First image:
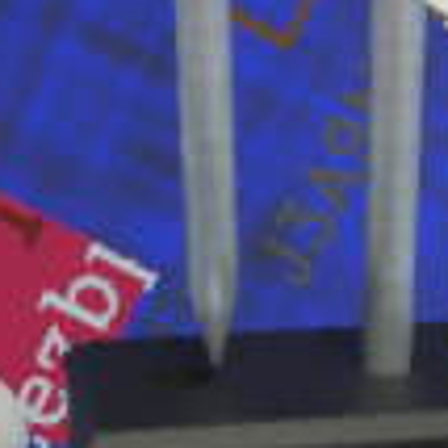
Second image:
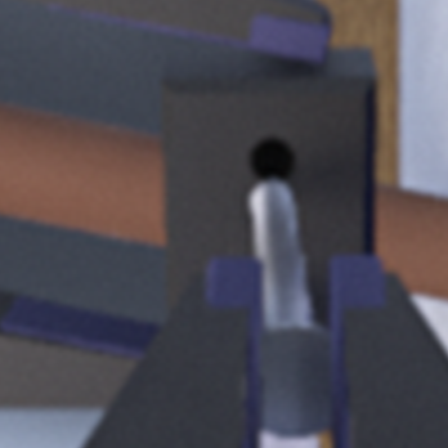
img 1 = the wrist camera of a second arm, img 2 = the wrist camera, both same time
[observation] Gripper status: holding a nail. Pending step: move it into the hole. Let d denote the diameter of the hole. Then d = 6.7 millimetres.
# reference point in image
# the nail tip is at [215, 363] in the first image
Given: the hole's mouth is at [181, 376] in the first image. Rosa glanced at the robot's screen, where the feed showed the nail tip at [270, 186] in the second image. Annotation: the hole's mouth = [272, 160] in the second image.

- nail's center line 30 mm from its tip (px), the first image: [204, 59]
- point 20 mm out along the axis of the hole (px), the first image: [176, 181]
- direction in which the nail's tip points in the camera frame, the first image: [0.01, 0.92, 0.38]
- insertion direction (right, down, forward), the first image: [-0.01, 0.91, 0.42]
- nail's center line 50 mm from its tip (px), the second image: [283, 293]
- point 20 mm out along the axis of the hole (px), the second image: [270, 196]
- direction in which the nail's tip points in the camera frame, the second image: [0.00, -0.31, 0.95]
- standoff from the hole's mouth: 1.3 mm
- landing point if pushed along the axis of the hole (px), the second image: [270, 184]
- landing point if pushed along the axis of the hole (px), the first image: [215, 375]
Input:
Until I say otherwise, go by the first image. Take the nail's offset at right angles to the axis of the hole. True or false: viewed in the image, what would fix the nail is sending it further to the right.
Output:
False
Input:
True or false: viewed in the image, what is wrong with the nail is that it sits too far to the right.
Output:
True
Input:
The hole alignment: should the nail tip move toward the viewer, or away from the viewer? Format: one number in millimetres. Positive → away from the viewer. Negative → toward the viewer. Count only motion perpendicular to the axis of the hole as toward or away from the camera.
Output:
-0.2
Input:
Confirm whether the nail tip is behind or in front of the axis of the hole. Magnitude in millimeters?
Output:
behind, 0.2 mm
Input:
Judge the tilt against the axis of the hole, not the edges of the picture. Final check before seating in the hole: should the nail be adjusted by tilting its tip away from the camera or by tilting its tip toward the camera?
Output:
It should be adjusted by tilting its tip 2° away from the camera.
